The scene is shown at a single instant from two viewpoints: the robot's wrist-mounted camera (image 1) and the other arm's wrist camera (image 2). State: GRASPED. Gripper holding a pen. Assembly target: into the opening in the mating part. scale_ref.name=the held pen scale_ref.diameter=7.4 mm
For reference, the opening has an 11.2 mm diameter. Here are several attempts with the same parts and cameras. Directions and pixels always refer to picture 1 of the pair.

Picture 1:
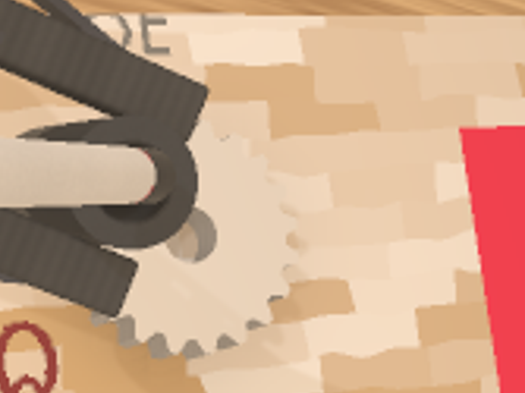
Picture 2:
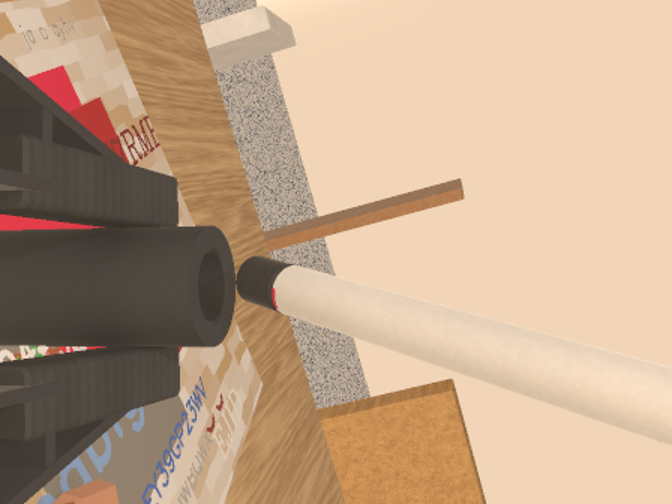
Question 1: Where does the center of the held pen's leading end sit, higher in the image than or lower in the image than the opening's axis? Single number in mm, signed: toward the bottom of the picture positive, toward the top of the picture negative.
-1.0
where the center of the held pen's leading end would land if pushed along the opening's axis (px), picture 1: (141, 175)
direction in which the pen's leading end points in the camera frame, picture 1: [0.21, -0.02, 0.98]

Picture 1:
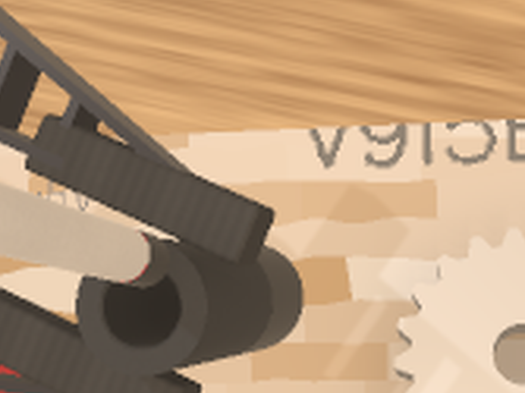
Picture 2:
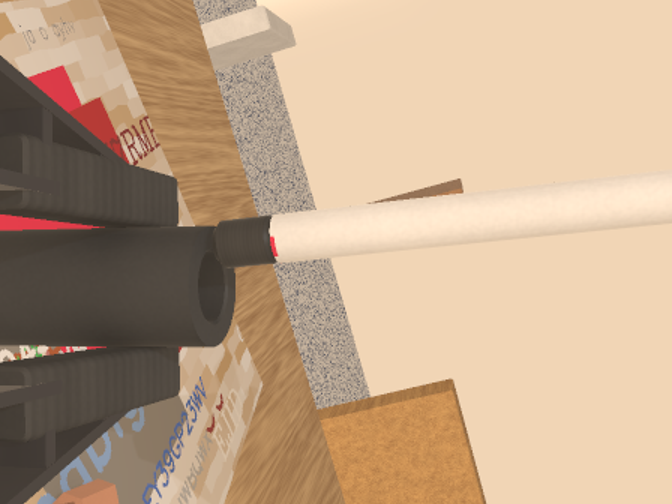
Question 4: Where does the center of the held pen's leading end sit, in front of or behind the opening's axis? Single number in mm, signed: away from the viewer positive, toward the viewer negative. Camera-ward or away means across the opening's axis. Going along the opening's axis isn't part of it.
-1.5
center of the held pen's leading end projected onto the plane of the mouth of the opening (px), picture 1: (149, 260)
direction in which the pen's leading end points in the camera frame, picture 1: [0.20, 0.12, 0.97]
